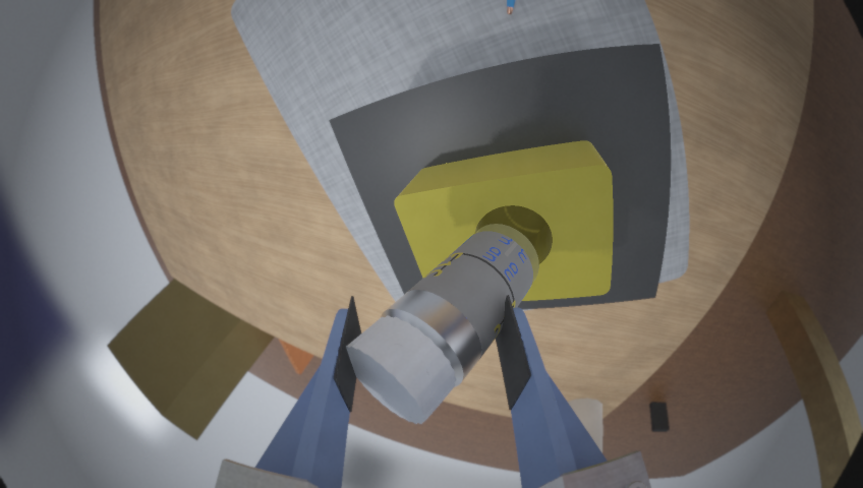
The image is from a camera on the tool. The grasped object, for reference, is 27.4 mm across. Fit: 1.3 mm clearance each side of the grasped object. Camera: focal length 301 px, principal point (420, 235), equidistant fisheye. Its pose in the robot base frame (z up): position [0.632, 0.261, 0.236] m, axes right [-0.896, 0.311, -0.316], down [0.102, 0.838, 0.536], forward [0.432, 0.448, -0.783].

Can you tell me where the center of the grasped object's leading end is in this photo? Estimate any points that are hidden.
(505, 255)
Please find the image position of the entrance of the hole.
(513, 241)
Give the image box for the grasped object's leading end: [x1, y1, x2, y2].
[478, 226, 535, 282]
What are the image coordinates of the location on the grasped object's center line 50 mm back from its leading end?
(418, 351)
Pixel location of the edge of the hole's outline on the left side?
(474, 236)
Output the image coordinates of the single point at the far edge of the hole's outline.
(508, 271)
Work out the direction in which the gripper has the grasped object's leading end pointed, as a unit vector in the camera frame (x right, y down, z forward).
[0.63, -0.45, 0.64]
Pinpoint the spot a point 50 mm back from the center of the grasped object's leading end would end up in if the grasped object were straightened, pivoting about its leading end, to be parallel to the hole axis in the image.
(482, 376)
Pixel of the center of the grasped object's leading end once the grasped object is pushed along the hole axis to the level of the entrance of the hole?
(507, 244)
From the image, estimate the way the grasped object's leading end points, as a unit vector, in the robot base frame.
[-0.33, 0.11, -0.94]
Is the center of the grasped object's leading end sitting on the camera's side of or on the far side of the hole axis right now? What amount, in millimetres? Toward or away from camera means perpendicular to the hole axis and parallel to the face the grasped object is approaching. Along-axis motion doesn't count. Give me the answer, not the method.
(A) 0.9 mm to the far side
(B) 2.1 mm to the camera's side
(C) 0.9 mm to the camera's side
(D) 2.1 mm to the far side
D
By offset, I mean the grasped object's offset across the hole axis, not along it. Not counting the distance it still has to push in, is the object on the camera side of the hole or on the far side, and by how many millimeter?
On the far side, 2.1 mm.
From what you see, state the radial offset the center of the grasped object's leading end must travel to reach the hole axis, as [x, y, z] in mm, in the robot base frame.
[-2.5, -1.5, 0.0]
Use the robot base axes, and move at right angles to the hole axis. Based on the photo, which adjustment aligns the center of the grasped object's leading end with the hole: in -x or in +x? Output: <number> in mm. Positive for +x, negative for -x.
-2.5
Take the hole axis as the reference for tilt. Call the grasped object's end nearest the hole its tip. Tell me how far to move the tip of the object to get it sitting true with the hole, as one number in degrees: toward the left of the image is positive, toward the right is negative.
20°
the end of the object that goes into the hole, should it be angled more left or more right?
left
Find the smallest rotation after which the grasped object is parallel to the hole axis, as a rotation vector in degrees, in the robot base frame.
[-6, -19, 0]
